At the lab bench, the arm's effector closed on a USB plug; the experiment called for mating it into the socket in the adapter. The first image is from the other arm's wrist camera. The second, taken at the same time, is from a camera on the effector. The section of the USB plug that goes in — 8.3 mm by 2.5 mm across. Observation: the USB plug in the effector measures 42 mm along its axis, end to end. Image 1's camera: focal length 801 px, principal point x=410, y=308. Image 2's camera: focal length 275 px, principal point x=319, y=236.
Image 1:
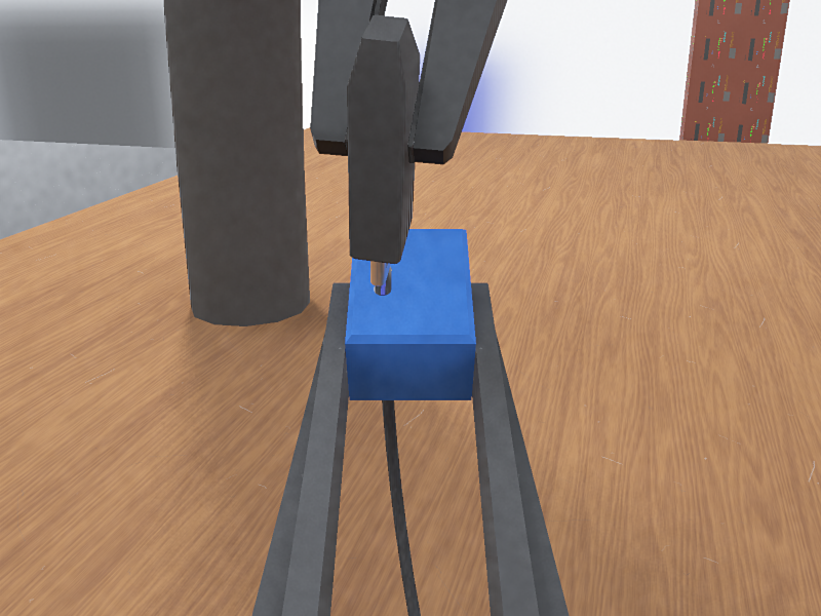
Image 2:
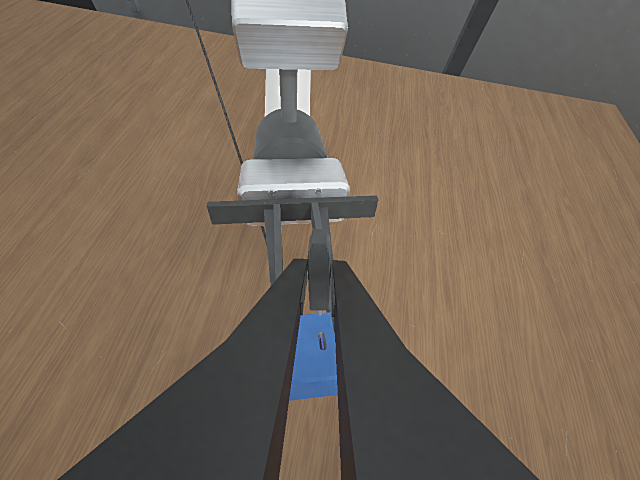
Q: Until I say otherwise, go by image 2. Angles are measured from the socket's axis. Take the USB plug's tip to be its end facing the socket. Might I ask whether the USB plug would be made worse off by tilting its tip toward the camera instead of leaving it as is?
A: No

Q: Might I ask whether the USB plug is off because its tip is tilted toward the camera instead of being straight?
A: No

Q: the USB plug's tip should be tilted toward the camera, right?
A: yes

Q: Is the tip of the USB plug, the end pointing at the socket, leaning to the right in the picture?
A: Yes

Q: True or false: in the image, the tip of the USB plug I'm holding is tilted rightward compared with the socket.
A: True

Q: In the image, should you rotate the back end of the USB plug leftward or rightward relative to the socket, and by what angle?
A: Rightward, 2°

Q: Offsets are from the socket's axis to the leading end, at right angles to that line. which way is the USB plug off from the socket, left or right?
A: left

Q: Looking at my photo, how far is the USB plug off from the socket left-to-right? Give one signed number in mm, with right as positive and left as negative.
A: -2.0 mm

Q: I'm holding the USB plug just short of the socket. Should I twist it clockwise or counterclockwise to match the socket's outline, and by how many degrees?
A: Counterclockwise, 9 degrees.

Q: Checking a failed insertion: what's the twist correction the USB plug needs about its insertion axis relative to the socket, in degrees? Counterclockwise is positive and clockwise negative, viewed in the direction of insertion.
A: 9°

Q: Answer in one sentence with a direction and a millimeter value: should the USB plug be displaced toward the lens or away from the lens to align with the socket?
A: It should be displaced 9.8 mm toward the lens.

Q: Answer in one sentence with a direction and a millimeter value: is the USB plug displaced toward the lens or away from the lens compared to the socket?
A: It is displaced 9.8 mm away from the lens.
